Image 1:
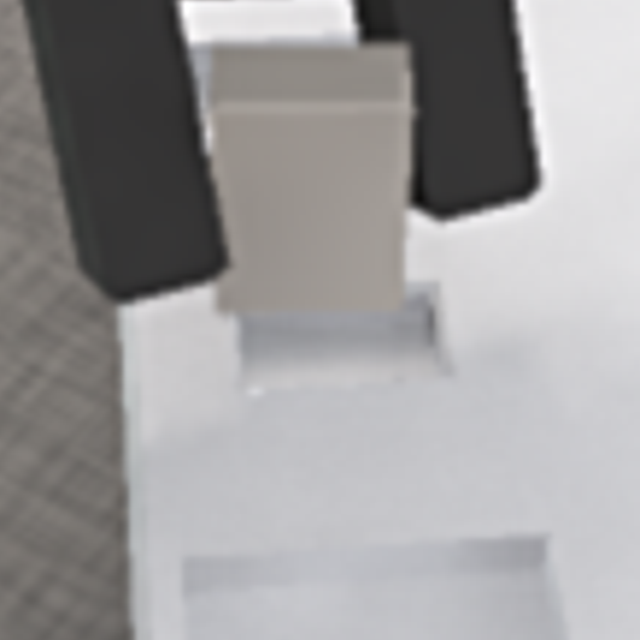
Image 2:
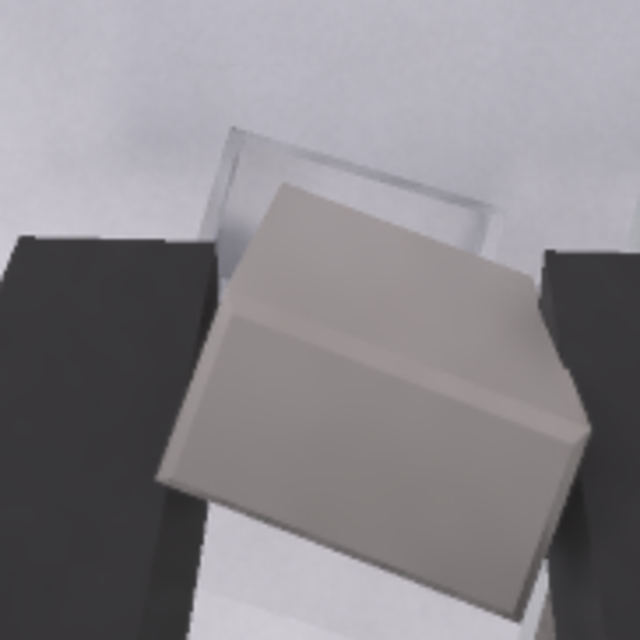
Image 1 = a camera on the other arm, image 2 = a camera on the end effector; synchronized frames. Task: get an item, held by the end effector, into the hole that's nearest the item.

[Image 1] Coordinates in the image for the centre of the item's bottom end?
[308, 283]
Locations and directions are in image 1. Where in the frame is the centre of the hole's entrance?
[338, 334]
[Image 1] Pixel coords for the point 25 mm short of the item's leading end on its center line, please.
[309, 100]
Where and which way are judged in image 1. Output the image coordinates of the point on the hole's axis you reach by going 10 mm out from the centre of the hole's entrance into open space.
[339, 270]
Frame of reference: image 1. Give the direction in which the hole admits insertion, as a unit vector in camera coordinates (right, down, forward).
[0.00, 0.68, 0.73]
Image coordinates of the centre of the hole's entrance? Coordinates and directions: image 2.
[343, 253]
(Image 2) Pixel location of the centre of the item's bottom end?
[382, 291]
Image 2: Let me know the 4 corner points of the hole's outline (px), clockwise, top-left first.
[238, 141], [492, 218], [450, 368], [194, 289]
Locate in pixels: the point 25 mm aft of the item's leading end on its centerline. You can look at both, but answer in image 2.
[373, 431]
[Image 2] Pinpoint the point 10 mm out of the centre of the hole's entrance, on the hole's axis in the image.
[338, 284]
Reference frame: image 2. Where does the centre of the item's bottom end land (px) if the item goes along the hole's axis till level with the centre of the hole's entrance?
[383, 264]
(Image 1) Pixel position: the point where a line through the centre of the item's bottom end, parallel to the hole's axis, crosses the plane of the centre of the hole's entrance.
[307, 337]
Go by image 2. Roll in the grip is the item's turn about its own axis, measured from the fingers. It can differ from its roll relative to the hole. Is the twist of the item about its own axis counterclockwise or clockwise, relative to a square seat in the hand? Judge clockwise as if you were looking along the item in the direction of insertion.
clockwise
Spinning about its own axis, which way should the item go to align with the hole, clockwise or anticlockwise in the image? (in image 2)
It should go anticlockwise.
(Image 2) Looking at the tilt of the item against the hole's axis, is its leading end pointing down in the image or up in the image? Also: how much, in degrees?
up, 2 deg
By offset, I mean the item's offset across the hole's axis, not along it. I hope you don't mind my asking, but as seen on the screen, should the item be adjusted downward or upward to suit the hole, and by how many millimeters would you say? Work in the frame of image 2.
Upward, 1 mm
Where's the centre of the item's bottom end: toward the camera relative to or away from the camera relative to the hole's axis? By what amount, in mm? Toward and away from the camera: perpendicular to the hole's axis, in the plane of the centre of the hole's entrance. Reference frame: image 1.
0 mm
